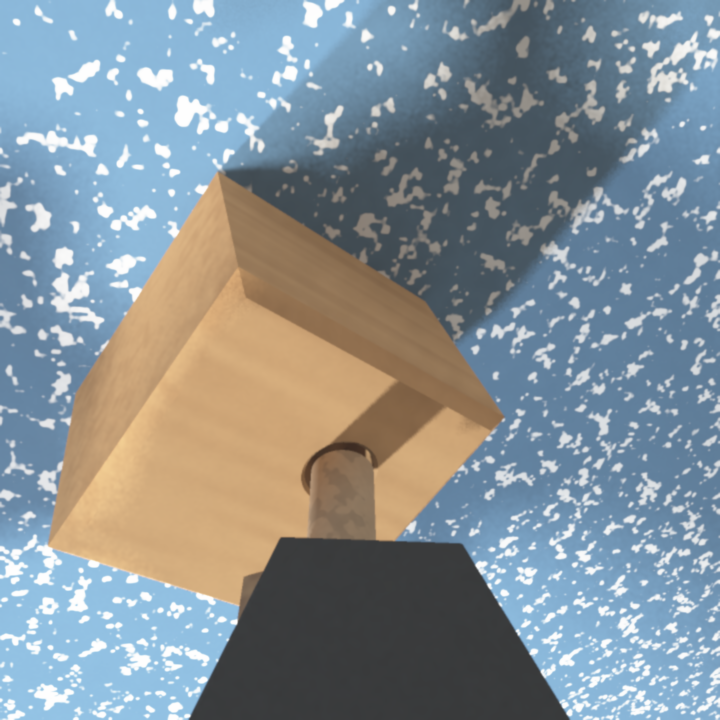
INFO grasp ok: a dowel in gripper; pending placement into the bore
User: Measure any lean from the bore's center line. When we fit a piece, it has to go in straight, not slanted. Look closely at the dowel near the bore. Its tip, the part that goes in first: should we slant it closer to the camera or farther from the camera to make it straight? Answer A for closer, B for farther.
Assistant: B
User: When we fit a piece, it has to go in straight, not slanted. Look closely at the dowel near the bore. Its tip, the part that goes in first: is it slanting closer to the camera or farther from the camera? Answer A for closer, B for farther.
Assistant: A
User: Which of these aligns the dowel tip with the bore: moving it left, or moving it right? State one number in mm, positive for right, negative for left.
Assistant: -0.3
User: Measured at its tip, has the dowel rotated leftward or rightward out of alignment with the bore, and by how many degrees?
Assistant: Rightward, 13.3°
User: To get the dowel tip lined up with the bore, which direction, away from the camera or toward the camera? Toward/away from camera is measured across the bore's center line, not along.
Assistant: Away
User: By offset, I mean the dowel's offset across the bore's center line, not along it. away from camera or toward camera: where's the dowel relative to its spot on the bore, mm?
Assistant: toward camera, 0.8 mm
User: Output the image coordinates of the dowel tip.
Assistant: (342, 473)
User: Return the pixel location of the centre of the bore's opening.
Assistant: (340, 473)
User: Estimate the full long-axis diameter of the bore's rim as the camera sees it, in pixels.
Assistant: 71
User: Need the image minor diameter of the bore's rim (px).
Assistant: 53
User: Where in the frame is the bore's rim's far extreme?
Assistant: (348, 497)
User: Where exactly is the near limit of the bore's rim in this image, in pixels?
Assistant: (331, 447)
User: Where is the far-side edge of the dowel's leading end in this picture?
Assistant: (349, 494)
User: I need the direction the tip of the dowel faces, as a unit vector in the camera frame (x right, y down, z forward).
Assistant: [-0.01, -0.58, 0.81]
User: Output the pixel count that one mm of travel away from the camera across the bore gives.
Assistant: 6.2
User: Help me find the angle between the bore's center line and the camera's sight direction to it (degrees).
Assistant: 41.4
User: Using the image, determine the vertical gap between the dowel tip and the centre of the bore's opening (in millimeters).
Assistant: 1.0
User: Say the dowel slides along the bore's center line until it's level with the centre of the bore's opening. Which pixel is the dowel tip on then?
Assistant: (340, 467)
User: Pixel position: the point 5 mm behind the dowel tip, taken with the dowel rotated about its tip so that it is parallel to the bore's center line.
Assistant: (351, 500)
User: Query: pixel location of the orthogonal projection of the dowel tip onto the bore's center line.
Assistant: (341, 478)
